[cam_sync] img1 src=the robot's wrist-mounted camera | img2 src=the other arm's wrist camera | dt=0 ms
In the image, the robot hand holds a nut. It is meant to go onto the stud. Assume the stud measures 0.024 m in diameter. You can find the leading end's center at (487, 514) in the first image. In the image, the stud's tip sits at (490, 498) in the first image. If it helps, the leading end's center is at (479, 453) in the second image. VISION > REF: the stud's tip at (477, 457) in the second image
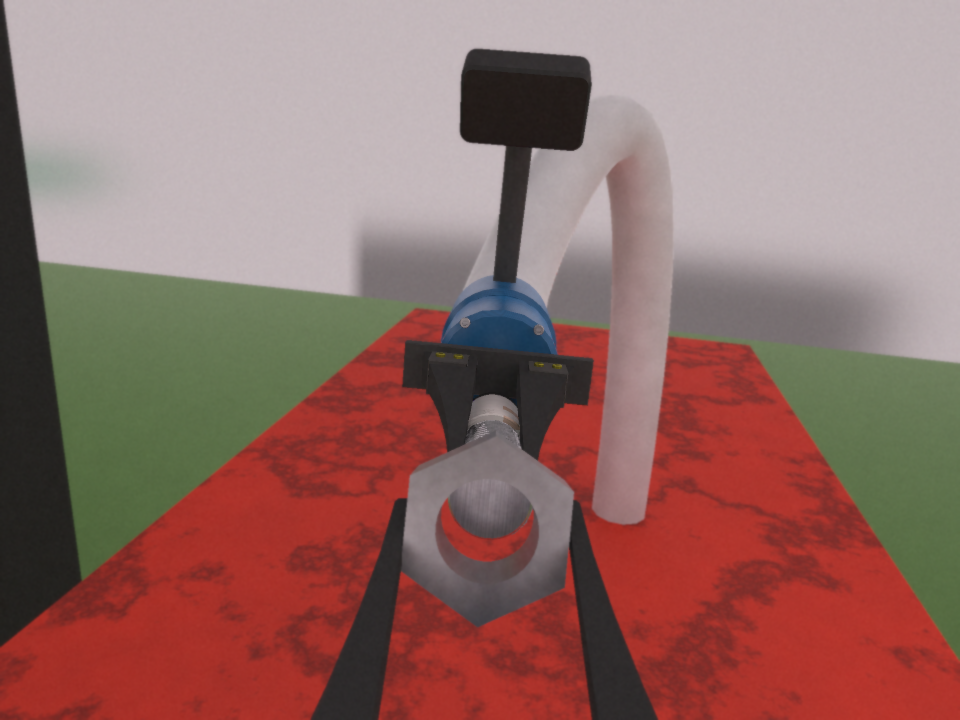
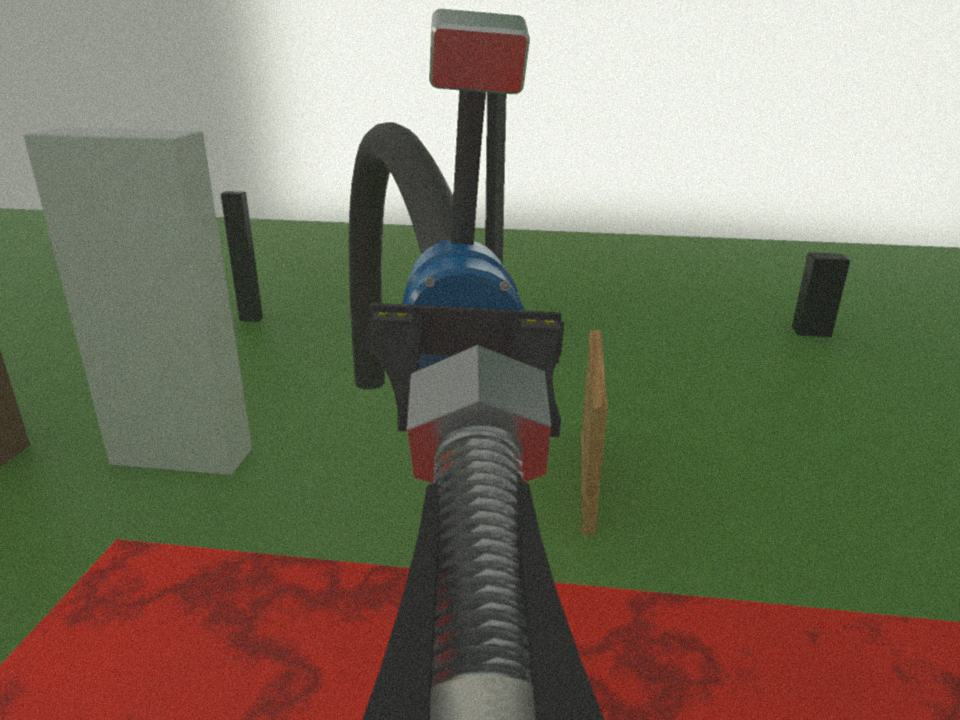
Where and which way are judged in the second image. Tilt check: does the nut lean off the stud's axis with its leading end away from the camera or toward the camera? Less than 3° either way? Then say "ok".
away
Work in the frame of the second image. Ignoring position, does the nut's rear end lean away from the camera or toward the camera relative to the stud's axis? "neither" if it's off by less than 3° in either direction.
toward
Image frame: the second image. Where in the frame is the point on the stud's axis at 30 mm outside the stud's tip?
(476, 384)
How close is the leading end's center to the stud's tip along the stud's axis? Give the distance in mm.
4 mm
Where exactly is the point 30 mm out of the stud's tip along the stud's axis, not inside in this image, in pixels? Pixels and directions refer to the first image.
(489, 533)
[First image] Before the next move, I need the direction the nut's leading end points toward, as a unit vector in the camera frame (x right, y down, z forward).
[0.01, 0.04, 1.00]
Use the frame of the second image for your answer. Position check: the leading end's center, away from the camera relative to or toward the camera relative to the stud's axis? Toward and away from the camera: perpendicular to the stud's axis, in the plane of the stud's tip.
away
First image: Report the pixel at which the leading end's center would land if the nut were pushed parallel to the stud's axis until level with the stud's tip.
(487, 510)
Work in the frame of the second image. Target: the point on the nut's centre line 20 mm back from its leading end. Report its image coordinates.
(478, 399)
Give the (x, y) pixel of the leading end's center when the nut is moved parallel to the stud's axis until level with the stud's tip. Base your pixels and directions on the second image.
(479, 465)
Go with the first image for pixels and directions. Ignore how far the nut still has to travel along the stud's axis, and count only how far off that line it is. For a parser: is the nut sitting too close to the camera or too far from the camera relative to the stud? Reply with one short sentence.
It is too far from the camera.
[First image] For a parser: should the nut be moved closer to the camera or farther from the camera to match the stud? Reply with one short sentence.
It should be moved closer to the camera.
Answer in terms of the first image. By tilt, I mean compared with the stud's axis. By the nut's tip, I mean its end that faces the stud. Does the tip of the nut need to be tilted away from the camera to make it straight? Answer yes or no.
no
